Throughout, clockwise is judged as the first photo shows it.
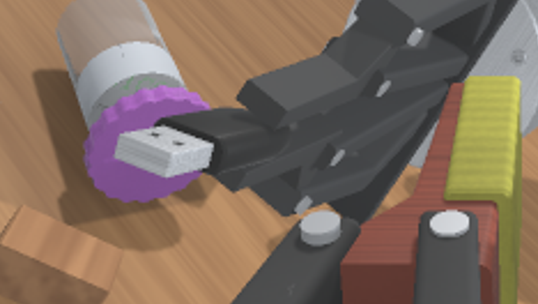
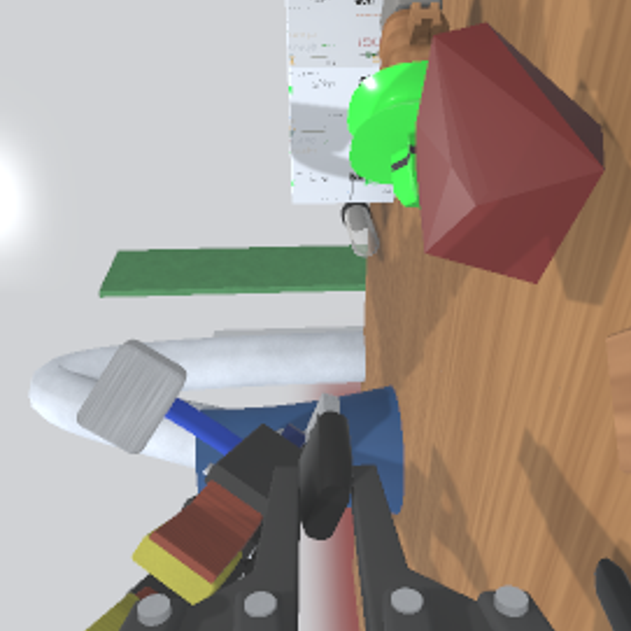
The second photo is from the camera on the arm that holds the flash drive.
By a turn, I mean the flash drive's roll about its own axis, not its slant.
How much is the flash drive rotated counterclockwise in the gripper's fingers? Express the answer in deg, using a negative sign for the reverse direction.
+21
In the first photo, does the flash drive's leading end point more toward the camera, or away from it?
Toward
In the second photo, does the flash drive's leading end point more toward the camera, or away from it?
Away
